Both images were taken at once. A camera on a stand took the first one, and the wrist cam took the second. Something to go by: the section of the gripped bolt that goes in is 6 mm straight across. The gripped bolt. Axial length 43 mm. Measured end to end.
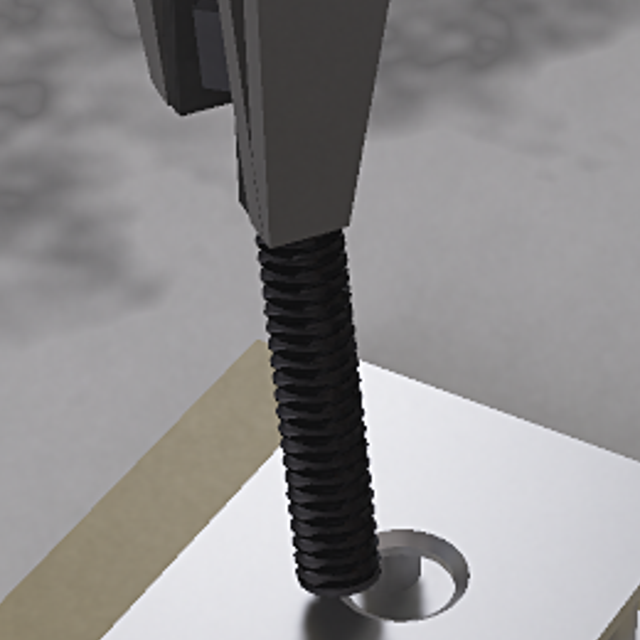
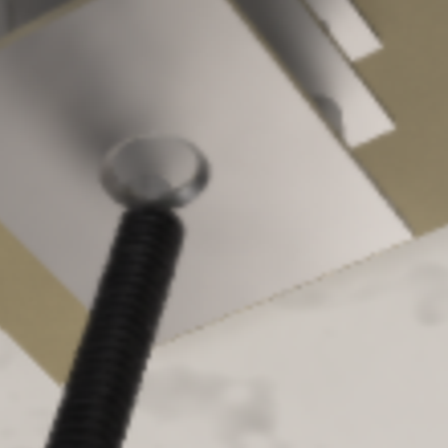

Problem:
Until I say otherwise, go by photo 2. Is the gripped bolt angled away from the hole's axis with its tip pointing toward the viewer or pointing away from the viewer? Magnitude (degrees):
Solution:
2° away

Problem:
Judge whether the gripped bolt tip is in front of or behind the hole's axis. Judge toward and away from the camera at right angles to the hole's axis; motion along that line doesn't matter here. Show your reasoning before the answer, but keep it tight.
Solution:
Photo 2: tip at (153, 226), hole at (154, 173)
Photo 1: tip at (339, 577), hole at (401, 575)
Let g be the gap along the axis, d the offset away from photo 2's camera, and s the offset to the right in photo 2
s ≈ -0.2 mm
In photo 2 it looks 4.6 mm out along the axis: 0.69 g + 0.72 d = 4.6
In photo 1 it looks -0.1 mm out along the axis: 0.73 g - 0.33 d - 0.6 s = -0.1
Solving: g = 1.8 mm, d = 4.7 mm
Final answer: behind

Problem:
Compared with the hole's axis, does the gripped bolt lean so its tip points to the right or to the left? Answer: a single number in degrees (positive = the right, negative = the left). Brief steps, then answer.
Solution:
Tip at (153, 226)
20 mm back along its center line: (100, 393)
If it were straight, that would be at (158, 402)
The difference has a component of 57.4 px to the left
At about 12.54 px/mm, that's 57.4 / 12.54 = 4.6 mm
Its rear end leans asin(4.6 / 20) = 13° that way, so its tip points to the right
Final answer: 13
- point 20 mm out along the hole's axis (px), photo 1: (399, 350)
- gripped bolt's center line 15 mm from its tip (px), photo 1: (317, 383)
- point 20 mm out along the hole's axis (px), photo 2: (159, 347)
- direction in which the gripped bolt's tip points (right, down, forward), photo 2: [0.31, -0.67, 0.67]
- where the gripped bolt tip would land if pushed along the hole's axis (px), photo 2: (153, 212)
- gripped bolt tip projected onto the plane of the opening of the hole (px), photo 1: (340, 595)
